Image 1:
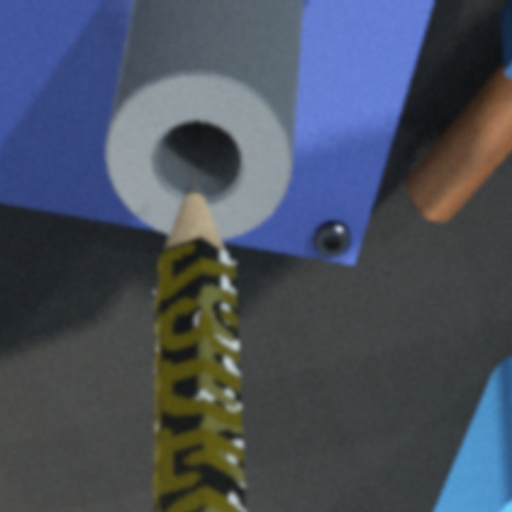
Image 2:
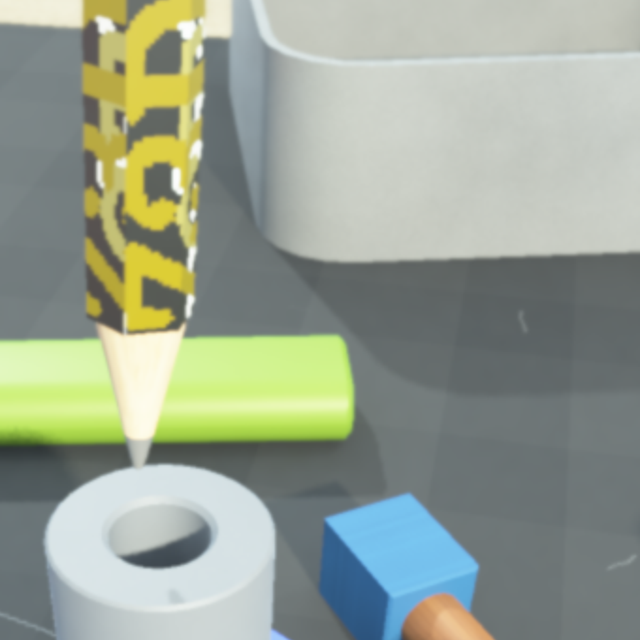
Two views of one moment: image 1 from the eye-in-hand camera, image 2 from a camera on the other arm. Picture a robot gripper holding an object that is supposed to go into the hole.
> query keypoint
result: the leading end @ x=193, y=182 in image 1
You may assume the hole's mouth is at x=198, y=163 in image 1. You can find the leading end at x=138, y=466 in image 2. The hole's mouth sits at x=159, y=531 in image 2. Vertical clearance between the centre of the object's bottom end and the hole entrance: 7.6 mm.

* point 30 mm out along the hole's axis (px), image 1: x=179, y=316
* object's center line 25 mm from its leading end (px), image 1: x=195, y=315
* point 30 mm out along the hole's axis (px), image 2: x=149, y=276
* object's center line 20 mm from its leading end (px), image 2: x=140, y=286
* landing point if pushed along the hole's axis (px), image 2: x=141, y=523
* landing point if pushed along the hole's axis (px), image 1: x=198, y=146
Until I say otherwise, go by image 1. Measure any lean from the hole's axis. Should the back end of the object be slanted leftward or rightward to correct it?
It should be slanted leftward.
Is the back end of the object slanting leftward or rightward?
It slants rightward.
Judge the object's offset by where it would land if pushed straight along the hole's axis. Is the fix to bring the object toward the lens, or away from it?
Away from the lens, 2.4 mm.
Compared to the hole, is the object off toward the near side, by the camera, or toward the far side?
Toward the near side, 2.4 mm.
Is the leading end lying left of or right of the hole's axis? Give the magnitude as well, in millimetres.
0.4 mm left
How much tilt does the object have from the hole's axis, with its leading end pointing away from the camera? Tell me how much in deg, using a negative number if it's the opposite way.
+1
